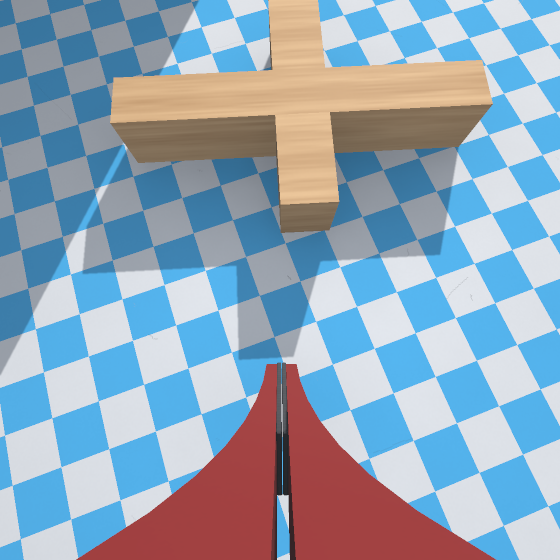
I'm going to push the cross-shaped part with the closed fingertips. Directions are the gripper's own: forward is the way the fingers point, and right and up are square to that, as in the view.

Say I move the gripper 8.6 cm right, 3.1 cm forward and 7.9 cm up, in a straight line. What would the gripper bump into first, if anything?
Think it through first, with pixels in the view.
Path of the gripper's tip: (281, 387) to (543, 118)
Height above the table: 1.1 cm to 2.3 cm
Nothing is in the way.
Answer: Nothing

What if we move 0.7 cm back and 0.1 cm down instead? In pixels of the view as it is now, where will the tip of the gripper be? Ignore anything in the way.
(281, 403)

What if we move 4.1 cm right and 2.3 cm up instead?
(427, 314)

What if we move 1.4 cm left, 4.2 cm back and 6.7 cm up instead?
(174, 120)

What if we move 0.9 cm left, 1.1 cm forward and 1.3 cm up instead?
(254, 331)
